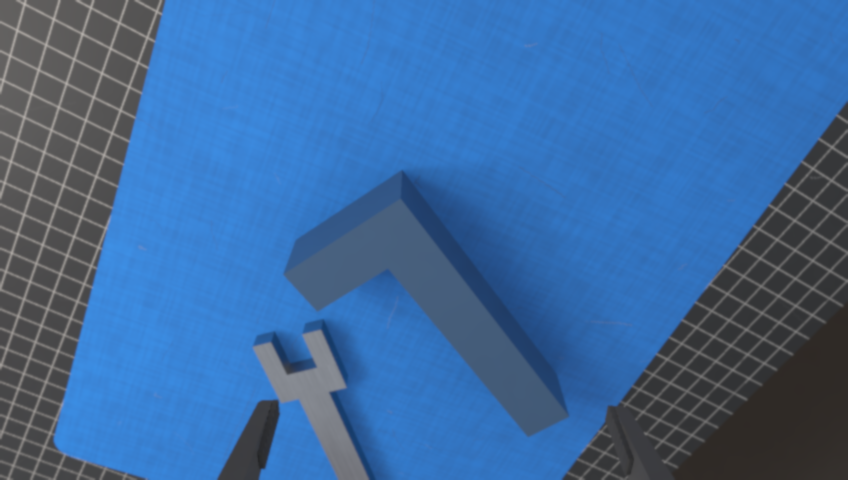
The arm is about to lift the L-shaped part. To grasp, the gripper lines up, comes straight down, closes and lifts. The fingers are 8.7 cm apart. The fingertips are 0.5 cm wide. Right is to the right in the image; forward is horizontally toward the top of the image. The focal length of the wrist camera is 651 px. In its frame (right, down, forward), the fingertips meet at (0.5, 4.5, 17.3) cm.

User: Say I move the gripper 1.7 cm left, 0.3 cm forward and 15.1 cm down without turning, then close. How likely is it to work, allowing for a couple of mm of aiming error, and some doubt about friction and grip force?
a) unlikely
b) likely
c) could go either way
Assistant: a

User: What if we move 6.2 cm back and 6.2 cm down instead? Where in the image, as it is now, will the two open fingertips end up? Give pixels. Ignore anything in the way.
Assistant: (325, 419) and (545, 423)

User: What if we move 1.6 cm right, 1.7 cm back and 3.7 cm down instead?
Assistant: (355, 369) and (618, 374)
